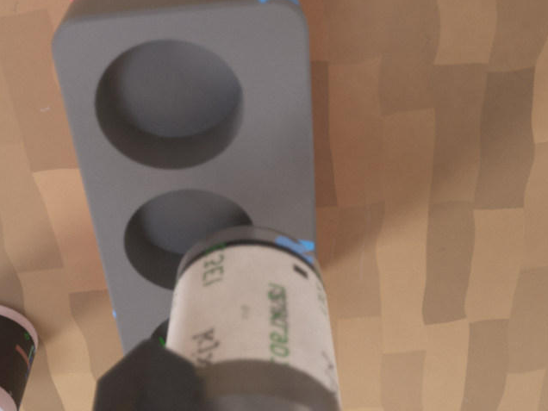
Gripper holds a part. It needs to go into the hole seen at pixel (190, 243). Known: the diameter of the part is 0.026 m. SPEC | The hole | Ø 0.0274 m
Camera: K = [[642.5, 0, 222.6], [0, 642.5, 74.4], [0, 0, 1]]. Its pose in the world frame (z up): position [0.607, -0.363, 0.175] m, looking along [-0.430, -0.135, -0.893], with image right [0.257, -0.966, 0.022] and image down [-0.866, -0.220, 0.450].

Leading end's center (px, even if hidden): (249, 276)
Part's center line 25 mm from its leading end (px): (249, 398)
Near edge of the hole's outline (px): (188, 189)
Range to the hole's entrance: 13.6 cm
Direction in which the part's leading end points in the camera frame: [0.04, -0.42, 0.91]
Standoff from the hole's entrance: 15.1 mm
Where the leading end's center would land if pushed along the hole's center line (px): (245, 222)
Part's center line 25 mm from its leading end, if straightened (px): (259, 402)
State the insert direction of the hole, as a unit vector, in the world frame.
[0.00, 0.00, -1.00]
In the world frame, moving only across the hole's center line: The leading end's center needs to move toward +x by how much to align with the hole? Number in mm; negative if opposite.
-8.0
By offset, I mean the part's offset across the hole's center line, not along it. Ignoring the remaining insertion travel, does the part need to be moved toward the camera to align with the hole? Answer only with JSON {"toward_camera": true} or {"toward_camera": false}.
{"toward_camera": false}
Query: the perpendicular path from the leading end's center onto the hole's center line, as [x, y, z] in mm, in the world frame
[-8.0, 9.4, 0.0]
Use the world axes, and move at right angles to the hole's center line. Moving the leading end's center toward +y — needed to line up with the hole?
Yes
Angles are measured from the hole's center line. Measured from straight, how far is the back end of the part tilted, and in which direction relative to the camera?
2°, toward the camera
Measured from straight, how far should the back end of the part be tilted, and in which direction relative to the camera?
2°, away from the camera
